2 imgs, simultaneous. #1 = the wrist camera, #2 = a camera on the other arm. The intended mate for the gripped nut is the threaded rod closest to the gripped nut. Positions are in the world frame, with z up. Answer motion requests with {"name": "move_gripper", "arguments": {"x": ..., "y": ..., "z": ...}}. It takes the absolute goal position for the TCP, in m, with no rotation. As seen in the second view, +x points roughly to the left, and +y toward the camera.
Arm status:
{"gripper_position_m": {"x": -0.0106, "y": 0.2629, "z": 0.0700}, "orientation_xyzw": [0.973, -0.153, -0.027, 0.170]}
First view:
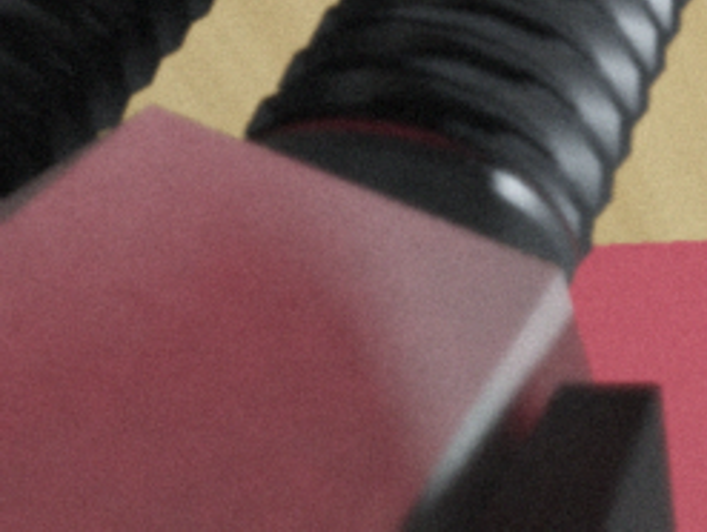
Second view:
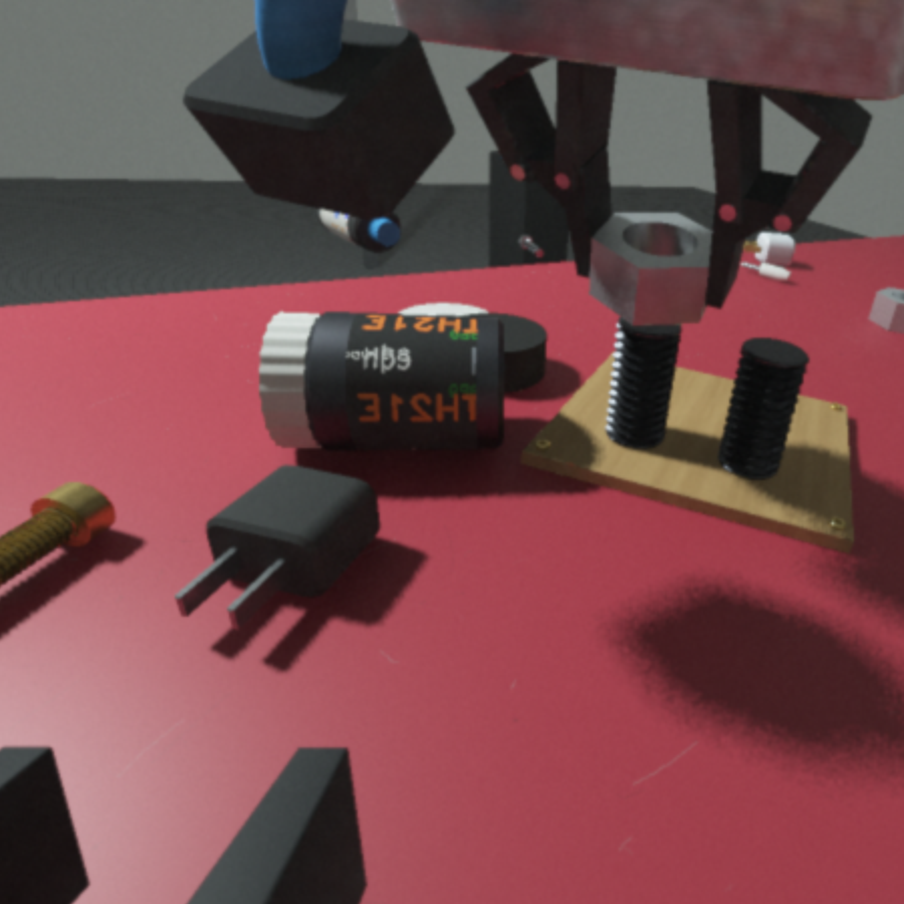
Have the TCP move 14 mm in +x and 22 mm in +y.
{"name": "move_gripper", "arguments": {"x": 0.0034, "y": 0.2849, "z": 0.0700}}
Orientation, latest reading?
[0.973, -0.153, -0.027, 0.170]
